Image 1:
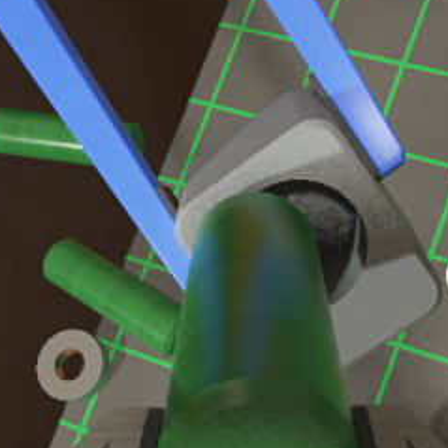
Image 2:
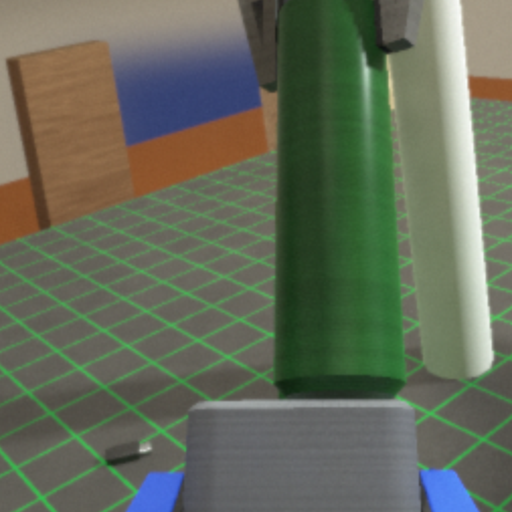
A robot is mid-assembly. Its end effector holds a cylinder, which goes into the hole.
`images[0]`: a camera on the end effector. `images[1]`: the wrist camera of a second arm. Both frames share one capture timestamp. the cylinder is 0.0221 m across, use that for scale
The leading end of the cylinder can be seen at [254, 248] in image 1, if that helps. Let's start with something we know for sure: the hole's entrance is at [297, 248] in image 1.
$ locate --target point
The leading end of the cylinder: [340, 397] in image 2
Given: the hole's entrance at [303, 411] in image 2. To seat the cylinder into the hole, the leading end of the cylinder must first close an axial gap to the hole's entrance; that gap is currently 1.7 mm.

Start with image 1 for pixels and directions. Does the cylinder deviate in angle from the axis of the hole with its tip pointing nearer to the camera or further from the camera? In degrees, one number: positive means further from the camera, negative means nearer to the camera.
-1

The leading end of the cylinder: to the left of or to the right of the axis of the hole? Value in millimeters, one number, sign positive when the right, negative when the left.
-8

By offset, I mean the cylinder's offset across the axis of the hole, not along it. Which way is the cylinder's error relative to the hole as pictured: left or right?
Left

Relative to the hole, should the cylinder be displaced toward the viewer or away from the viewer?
Away from the viewer

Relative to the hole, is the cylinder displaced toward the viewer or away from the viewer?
Toward the viewer
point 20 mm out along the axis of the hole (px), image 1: [302, 287]
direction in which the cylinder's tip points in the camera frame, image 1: [0.00, -0.40, 0.92]
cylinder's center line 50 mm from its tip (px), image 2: [333, 123]
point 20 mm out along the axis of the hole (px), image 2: [303, 293]
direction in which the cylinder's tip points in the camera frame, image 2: [0.00, 0.88, -0.47]
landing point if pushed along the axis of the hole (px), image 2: [340, 408]
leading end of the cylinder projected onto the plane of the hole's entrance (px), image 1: [254, 245]
